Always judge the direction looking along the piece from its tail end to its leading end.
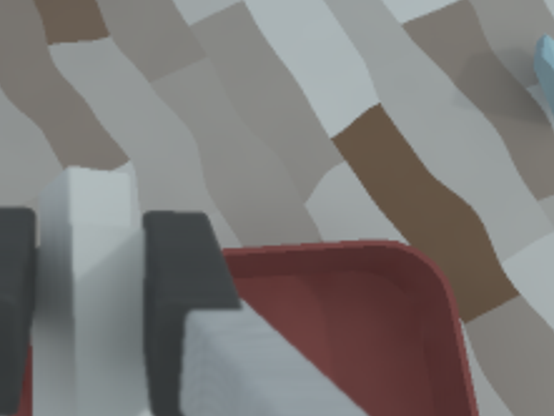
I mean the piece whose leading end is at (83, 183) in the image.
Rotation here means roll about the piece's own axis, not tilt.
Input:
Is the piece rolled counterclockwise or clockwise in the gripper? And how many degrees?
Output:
23° clockwise
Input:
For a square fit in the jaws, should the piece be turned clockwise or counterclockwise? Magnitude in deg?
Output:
23° counterclockwise
